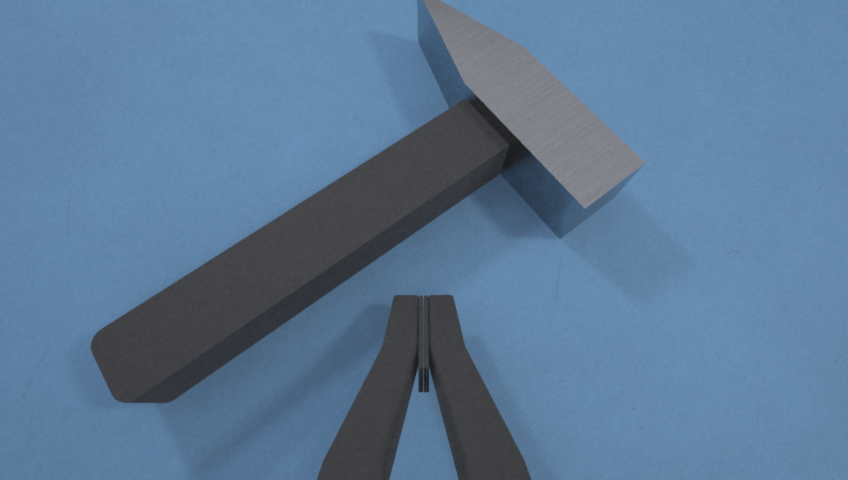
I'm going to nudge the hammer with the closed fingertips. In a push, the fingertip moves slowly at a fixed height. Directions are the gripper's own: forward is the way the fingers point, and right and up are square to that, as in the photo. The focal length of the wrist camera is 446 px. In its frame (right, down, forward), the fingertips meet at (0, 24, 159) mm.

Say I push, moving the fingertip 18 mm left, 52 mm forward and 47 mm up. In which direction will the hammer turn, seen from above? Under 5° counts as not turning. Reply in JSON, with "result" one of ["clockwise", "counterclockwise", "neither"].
{"result": "clockwise"}

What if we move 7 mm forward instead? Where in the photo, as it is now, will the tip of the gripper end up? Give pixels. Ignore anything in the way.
(423, 295)

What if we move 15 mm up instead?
(423, 270)

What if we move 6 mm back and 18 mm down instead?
(423, 355)

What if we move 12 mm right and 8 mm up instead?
(459, 286)
